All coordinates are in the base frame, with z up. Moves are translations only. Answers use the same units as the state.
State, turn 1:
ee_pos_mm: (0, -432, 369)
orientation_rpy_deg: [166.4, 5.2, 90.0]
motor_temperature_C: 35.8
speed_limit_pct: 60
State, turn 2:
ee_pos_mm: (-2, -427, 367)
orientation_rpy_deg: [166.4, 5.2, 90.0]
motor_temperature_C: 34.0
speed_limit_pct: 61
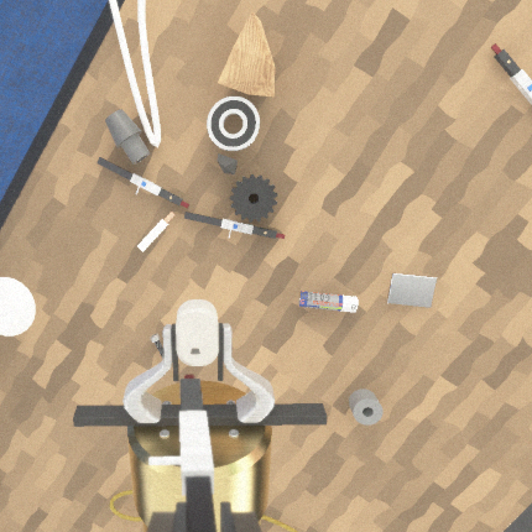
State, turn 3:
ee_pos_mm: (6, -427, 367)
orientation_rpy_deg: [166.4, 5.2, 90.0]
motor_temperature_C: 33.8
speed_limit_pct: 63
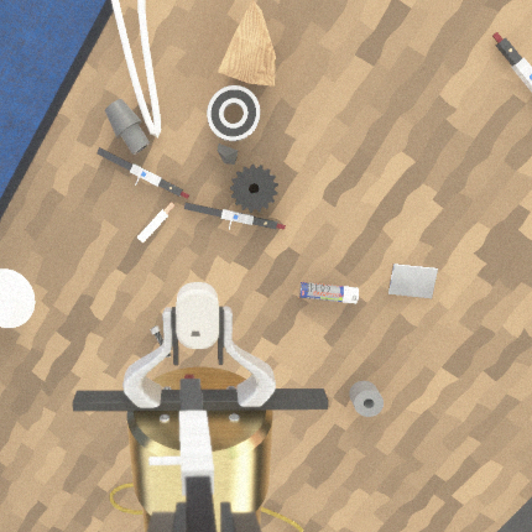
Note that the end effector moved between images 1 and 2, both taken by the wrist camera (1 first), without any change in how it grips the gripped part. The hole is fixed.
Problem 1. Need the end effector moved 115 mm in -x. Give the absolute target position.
(-109, -427, 367)
